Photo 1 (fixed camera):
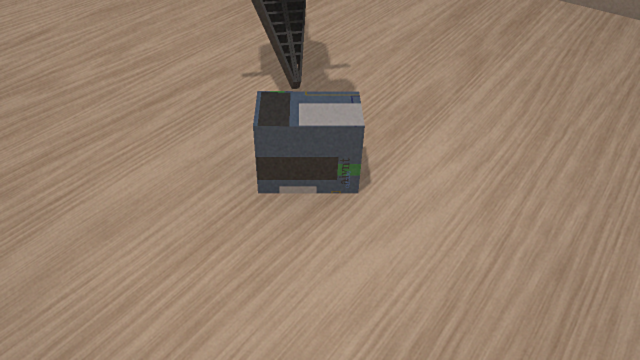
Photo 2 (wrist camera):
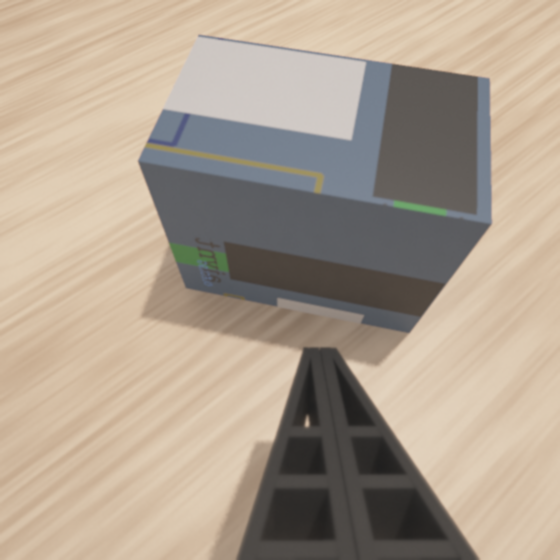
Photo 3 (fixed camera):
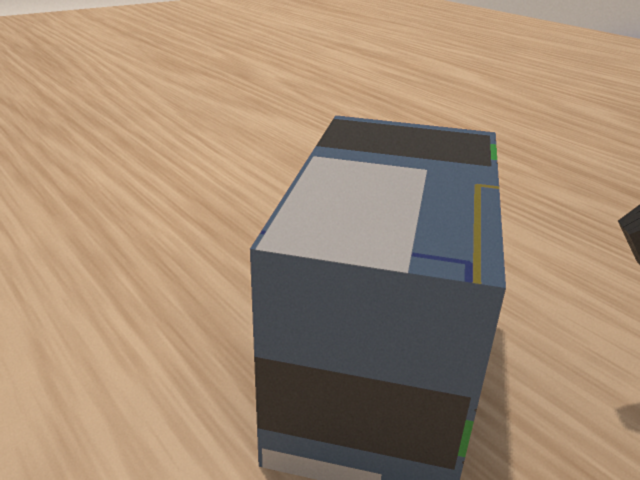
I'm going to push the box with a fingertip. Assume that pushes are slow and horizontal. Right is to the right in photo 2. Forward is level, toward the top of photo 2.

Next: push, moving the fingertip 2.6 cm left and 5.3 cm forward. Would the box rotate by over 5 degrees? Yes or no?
Yes

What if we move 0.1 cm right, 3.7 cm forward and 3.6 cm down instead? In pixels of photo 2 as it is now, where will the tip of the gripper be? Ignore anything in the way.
(305, 296)

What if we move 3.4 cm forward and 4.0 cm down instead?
(303, 310)

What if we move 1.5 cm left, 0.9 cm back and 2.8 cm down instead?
(255, 437)

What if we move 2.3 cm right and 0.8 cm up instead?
(429, 365)
